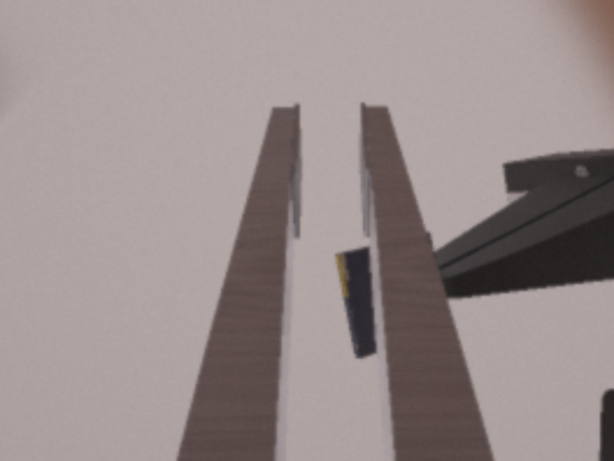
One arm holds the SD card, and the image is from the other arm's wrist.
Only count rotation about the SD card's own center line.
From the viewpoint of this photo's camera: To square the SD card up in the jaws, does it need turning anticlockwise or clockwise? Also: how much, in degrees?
clockwise, 6.6°
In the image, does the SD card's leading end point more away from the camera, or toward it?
toward
